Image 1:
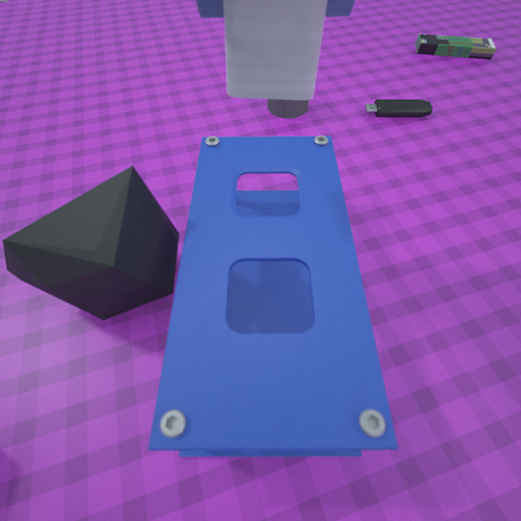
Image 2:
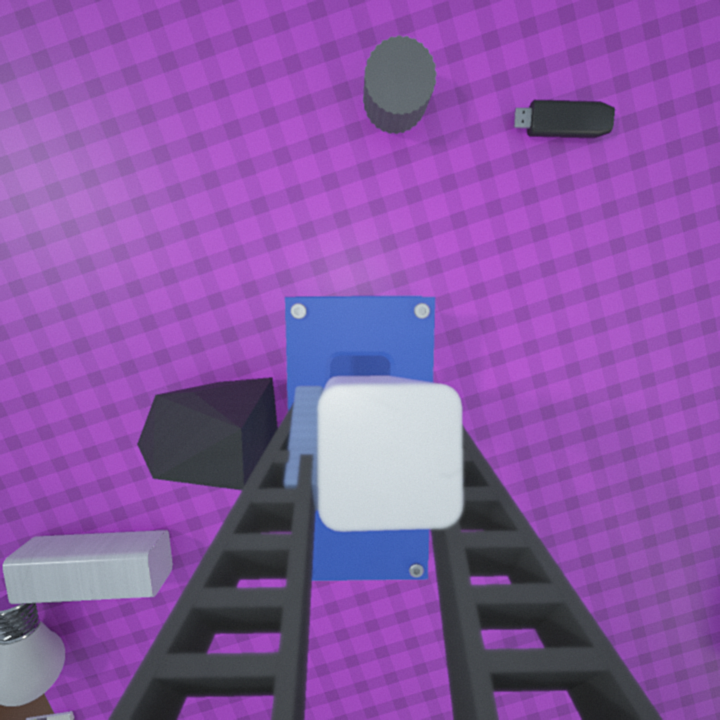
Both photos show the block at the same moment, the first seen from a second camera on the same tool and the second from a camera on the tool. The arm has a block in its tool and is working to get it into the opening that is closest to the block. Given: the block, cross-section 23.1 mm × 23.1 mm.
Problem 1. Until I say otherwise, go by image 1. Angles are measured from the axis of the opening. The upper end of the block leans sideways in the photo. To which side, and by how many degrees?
Right, 2°

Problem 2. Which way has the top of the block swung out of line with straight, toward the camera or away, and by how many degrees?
Away from the camera, 10°

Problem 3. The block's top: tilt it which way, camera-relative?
Toward the camera.

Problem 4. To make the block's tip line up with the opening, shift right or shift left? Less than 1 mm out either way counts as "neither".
neither

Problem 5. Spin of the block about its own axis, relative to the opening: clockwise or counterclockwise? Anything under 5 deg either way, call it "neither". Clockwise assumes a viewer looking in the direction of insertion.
neither
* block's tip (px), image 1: x=269, y=85
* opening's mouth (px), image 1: x=267, y=190
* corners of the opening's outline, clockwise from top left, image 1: x=237, y=170, x=296, y=169, x=301, y=213, x=235, y=213
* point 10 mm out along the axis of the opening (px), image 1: x=267, y=169
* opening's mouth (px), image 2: x=360, y=385
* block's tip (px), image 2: x=363, y=413
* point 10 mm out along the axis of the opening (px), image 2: x=360, y=391
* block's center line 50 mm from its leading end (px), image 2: x=380, y=440
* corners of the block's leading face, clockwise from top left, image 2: x=325, y=376, x=399, y=375, x=400, y=449, x=326, y=451
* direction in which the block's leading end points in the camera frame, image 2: [-0.06, 0.02, 1.00]
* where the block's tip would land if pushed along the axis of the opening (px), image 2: x=360, y=385
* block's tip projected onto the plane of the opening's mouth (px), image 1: x=267, y=190

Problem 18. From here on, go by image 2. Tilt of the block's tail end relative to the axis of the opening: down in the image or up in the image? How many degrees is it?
up, 10 deg

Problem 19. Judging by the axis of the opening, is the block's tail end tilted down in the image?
no
